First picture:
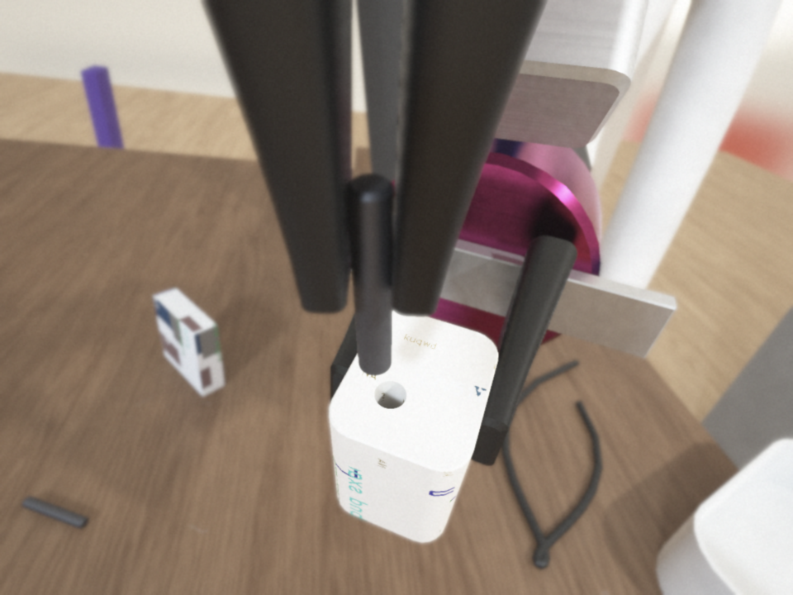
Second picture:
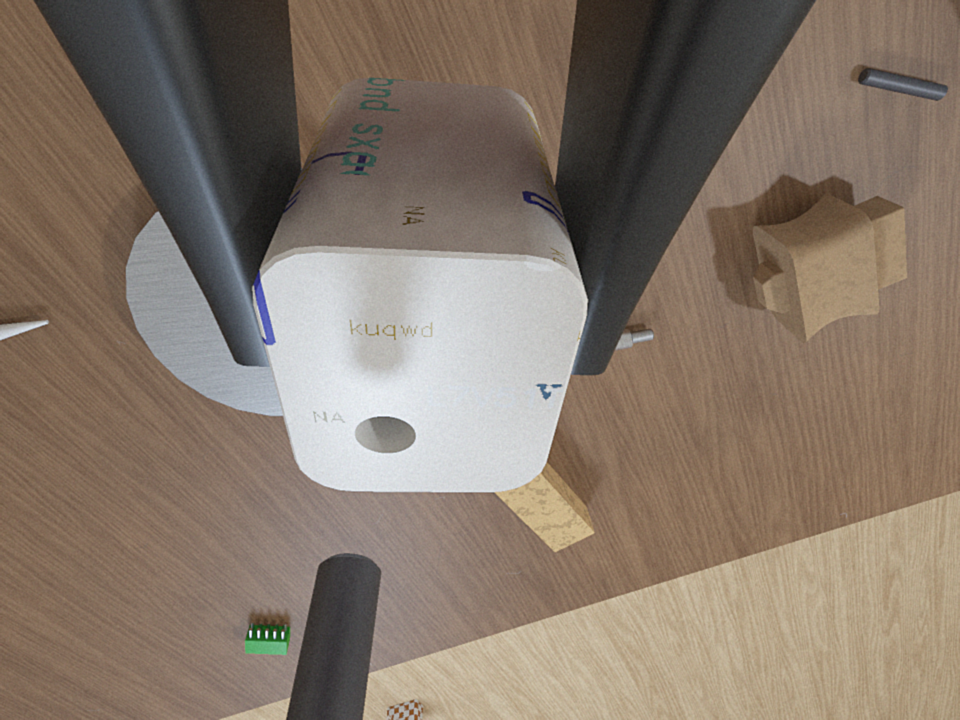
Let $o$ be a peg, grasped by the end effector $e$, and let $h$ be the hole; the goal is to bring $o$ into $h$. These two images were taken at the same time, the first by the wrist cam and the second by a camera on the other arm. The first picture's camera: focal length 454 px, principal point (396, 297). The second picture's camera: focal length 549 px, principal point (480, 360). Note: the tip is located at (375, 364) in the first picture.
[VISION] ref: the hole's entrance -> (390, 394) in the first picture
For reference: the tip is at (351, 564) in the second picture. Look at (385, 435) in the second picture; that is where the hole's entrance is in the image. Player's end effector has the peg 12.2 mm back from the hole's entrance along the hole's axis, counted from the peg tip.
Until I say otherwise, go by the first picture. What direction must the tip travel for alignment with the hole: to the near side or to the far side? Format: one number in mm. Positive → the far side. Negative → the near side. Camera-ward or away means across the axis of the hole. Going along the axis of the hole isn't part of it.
2.1
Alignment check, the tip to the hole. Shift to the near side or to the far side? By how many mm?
far side, 2.1 mm
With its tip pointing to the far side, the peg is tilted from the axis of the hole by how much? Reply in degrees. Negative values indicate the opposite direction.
0
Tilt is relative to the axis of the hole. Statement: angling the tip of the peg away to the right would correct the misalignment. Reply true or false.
false
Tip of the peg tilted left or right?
Right
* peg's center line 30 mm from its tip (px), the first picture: (370, 214)
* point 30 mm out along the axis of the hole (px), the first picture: (399, 278)
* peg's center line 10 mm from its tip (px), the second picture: (329, 690)
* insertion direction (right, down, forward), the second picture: [-0.04, -0.70, 0.71]
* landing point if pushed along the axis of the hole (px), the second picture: (365, 452)
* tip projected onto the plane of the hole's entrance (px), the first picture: (373, 403)
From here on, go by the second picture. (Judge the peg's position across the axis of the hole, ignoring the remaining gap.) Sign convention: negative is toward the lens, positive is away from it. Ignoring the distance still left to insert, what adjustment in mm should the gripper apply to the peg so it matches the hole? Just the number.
-3.2
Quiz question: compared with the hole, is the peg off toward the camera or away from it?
Away from it
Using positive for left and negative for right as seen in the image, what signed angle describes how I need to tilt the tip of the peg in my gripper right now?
2°
